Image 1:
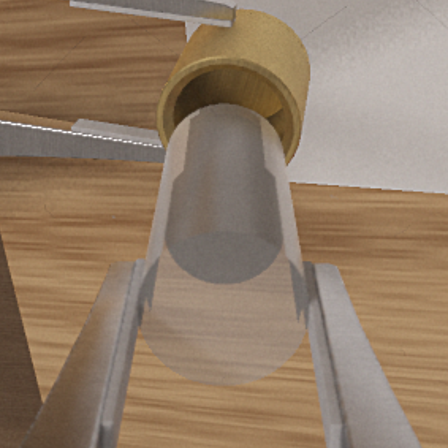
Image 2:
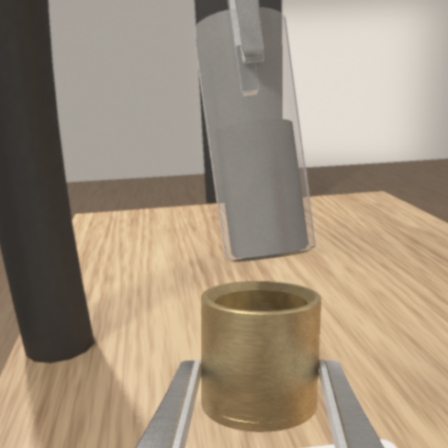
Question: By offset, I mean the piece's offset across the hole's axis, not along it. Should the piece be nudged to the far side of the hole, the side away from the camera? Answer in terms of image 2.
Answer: No

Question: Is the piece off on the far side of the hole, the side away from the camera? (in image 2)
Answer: Yes

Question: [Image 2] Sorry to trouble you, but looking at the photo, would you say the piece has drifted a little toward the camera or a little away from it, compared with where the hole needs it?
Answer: away

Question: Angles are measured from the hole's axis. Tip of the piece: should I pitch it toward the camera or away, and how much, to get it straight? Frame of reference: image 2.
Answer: Away, 8°

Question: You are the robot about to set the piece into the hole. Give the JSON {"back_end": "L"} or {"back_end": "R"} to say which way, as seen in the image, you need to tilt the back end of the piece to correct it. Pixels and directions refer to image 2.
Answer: {"back_end": "R"}

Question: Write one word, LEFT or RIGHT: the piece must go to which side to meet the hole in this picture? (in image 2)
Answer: LEFT

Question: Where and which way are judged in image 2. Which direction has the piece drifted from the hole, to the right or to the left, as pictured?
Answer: It has drifted to the right.
